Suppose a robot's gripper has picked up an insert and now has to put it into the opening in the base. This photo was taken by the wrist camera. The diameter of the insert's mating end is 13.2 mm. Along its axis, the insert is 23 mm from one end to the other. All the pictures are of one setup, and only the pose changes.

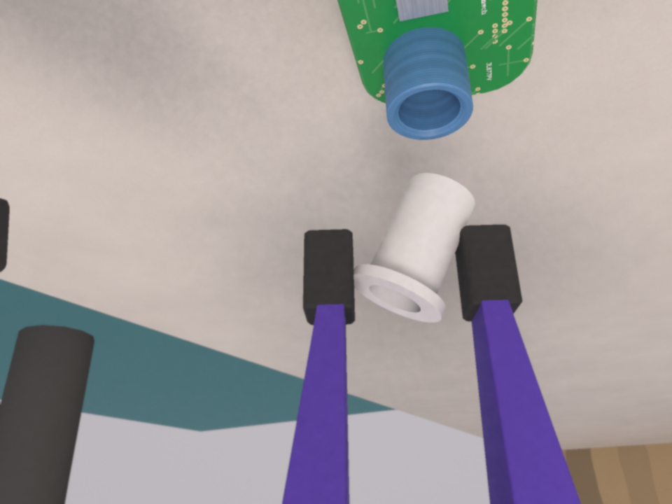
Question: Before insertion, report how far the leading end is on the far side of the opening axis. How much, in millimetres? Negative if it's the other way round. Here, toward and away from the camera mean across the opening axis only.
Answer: -4.0
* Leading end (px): x=442, y=193
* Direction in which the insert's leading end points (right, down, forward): [0.43, -0.85, 0.31]

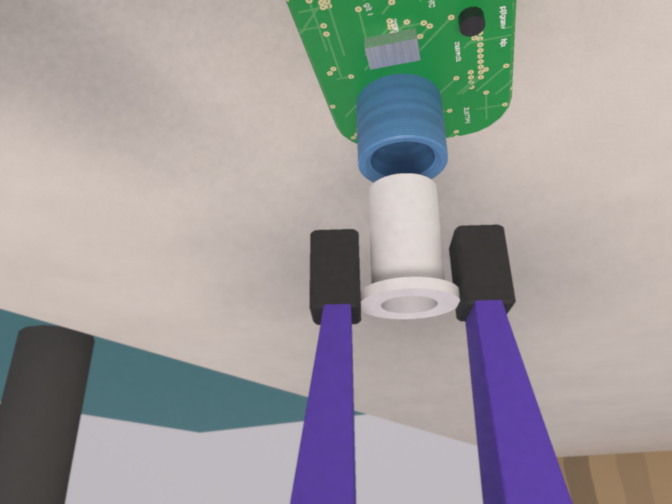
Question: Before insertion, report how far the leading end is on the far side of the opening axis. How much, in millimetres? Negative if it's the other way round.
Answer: -4.1
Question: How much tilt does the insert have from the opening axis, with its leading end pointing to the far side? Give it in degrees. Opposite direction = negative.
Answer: -2
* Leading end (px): x=402, y=191
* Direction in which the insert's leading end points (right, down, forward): [-0.01, -0.92, 0.40]

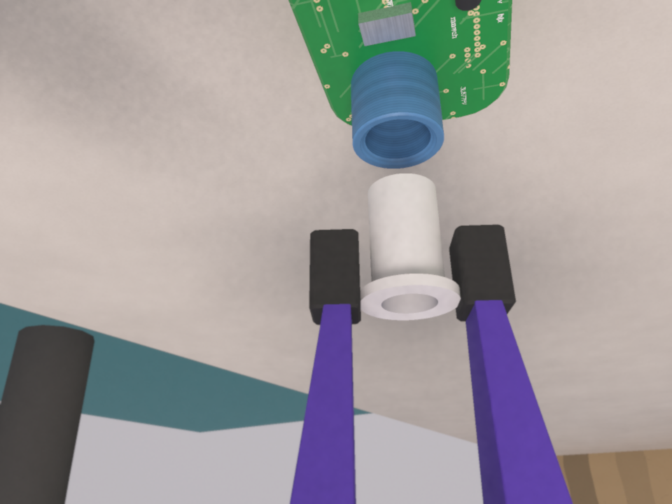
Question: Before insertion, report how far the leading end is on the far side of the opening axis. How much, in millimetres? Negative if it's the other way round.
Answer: 0.0
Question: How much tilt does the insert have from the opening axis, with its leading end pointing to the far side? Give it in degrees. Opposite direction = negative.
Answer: 0
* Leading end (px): x=401, y=192
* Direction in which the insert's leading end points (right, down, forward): [-0.01, -0.90, 0.44]

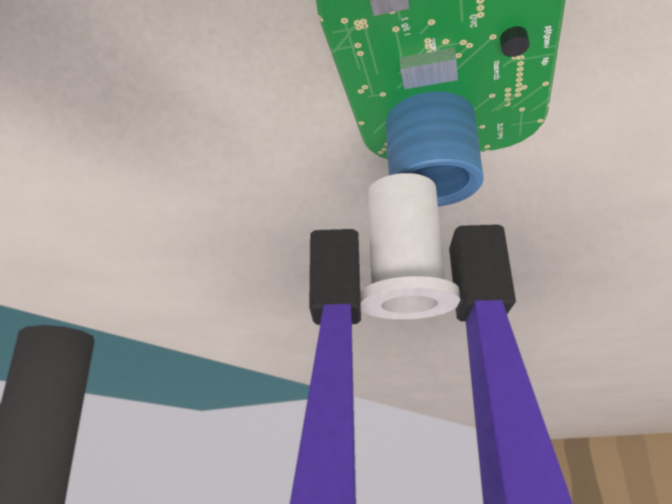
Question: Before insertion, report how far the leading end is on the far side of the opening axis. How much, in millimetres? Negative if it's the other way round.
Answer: -3.8
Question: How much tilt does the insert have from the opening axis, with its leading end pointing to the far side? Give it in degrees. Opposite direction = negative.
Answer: 0
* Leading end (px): x=401, y=191
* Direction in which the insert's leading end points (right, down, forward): [-0.01, -0.91, 0.41]

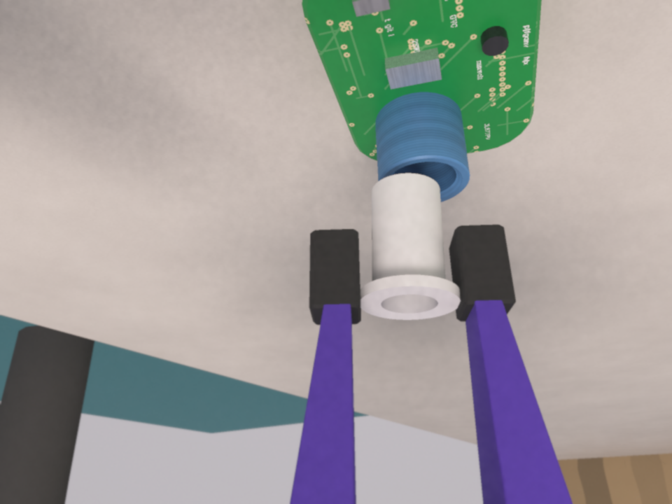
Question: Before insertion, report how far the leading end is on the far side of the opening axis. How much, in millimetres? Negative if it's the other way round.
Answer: -5.2
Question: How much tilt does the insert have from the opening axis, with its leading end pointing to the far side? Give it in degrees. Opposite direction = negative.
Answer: -1
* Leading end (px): x=405, y=191
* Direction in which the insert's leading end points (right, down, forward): [0.02, -0.90, 0.43]

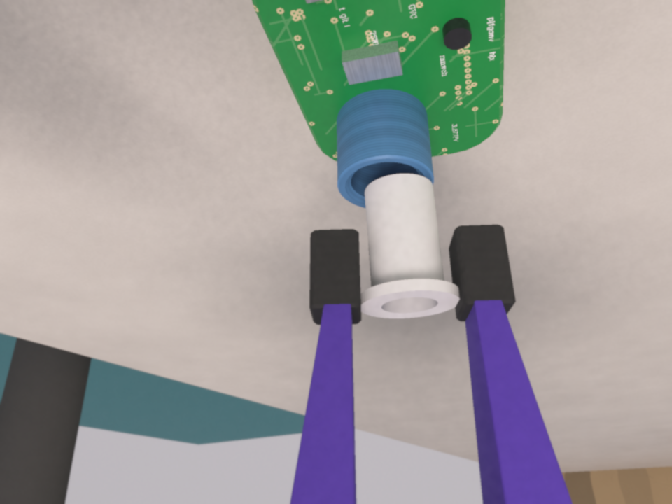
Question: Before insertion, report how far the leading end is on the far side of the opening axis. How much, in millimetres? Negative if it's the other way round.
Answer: 0.7
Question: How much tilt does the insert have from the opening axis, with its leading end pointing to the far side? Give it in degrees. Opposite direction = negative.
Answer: -5
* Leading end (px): x=398, y=190
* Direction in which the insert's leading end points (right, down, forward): [-0.04, -0.93, 0.38]

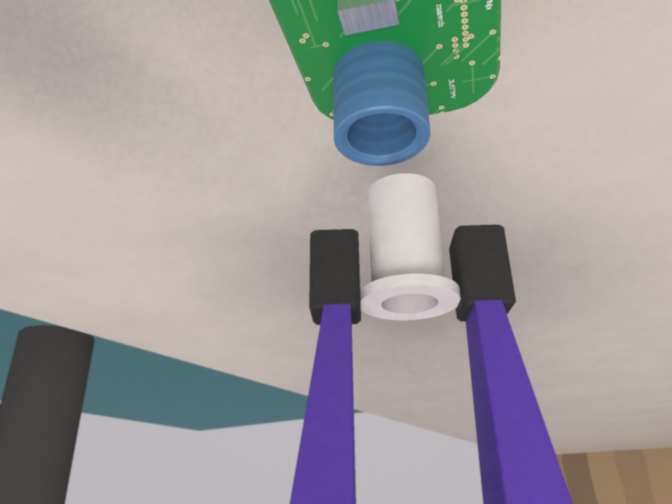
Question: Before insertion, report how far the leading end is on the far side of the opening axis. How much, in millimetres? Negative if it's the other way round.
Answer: 5.9
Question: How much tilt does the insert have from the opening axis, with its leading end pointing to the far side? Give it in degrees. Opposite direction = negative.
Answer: 0
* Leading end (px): x=401, y=192
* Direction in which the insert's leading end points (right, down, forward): [-0.01, -0.90, 0.44]

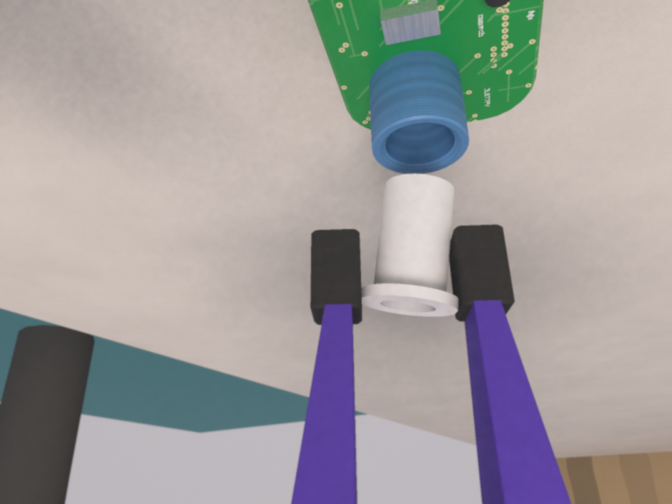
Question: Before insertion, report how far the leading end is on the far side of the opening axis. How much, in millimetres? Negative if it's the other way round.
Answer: 2.6
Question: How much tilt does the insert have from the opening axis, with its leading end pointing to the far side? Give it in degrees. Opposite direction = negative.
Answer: -8
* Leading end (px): x=419, y=188
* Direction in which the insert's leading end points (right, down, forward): [0.13, -0.95, 0.27]
